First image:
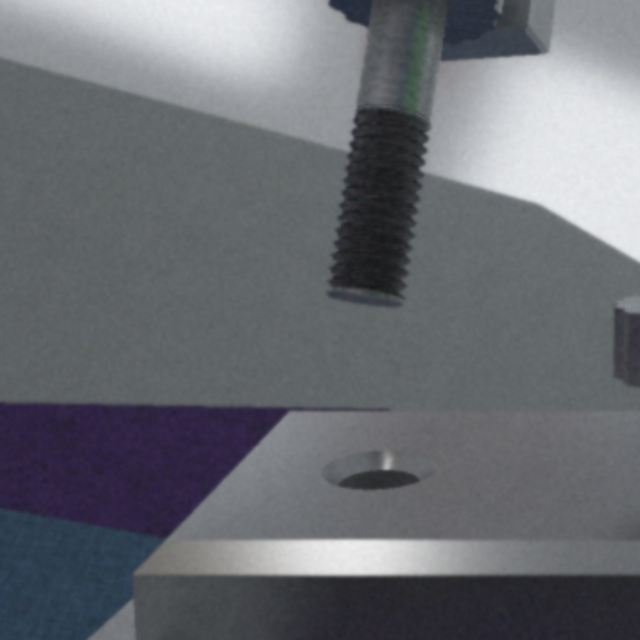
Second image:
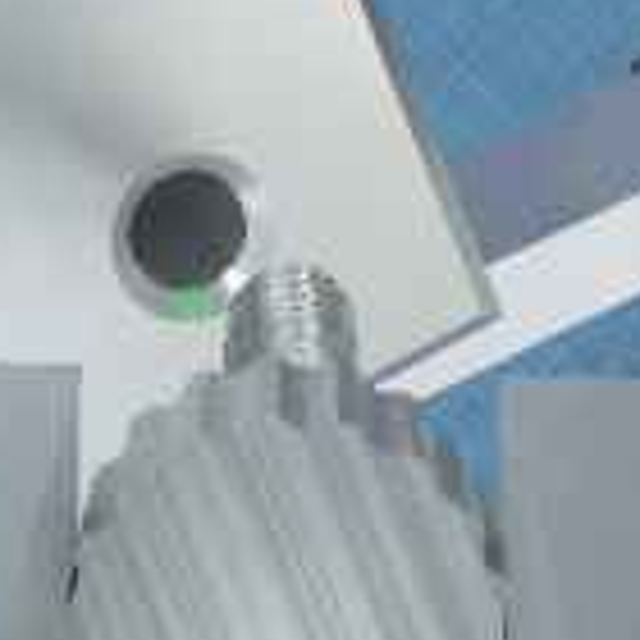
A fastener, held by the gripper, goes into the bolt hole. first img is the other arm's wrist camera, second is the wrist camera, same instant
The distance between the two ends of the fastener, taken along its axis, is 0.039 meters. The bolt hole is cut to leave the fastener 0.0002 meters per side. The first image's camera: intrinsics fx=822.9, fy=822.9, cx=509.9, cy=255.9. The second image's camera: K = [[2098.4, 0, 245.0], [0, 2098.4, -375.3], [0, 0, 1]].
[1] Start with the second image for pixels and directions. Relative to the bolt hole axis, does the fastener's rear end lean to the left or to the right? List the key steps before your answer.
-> Tip at (291, 325)
30 mm back along its center line: (287, 550)
If it were straight, that would be at (483, 542)
The difference has a component of 187.2 px to the left
At about 20.7 px/mm, that's 187.2 / 20.7 = 9.0 mm
Its rear end leans asin(9.0 / 30) = 17° that way, so its tip points to the right
Final answer: left
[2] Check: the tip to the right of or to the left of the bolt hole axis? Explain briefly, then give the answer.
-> Tip at (291, 325), bolt hole at (194, 237)
Gap along the axis ≈ 17.4 mm
Pushed straight in, it lands at (216, 240)
Its miss has a component of 22.1 px to the right
Scale that way ≈ 14.31 px/mm
Offset = 22.1 / 14.31 = 1.5 mm
Final answer: right
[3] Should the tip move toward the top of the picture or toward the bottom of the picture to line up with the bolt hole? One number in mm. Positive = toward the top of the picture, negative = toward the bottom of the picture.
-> +0.4
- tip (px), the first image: (365, 300)
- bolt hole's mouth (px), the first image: (379, 468)
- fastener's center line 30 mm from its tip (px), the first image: (408, 18)
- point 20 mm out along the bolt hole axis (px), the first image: (376, 272)
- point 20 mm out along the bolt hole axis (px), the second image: (279, 337)
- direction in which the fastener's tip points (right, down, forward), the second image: [0.03, -0.01, 1.00]
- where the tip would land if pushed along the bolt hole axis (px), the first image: (367, 473)
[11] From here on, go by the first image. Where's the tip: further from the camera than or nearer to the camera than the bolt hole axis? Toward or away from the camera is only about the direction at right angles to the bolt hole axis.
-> nearer
